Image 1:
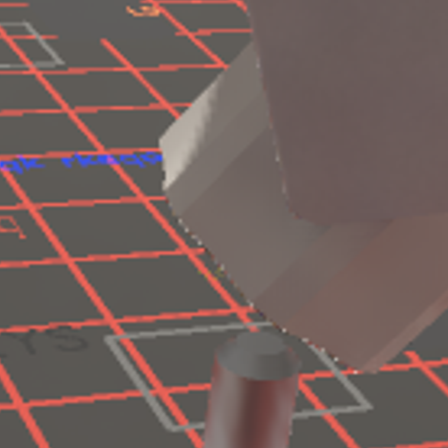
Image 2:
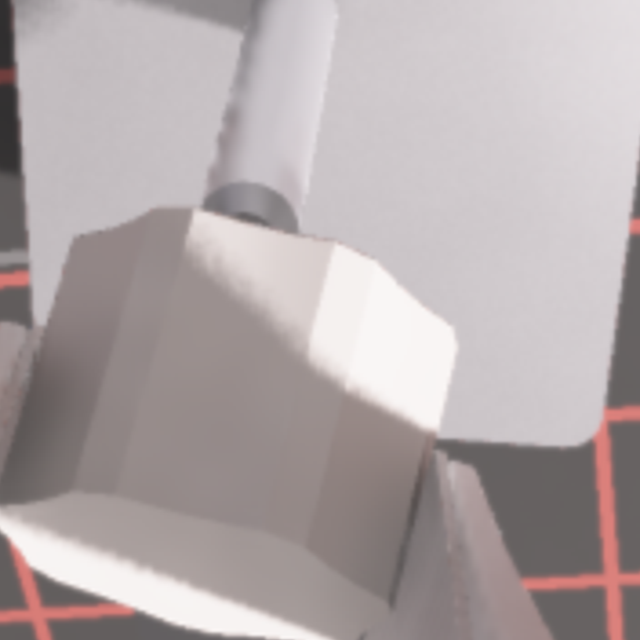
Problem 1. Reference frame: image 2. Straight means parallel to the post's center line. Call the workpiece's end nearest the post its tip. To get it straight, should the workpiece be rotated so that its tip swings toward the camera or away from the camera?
Away from the camera
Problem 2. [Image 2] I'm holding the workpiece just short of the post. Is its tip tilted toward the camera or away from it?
Toward the camera.
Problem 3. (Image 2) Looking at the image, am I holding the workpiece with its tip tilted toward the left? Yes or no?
No
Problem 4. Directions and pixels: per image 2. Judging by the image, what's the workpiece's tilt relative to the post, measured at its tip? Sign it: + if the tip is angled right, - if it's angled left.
3°
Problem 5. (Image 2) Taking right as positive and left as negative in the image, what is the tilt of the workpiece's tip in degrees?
3°
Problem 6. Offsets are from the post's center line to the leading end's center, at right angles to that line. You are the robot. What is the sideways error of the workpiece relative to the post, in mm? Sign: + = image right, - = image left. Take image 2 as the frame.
+2.2 mm
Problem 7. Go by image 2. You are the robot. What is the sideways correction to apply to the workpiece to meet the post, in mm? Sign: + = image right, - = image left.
-2.2 mm
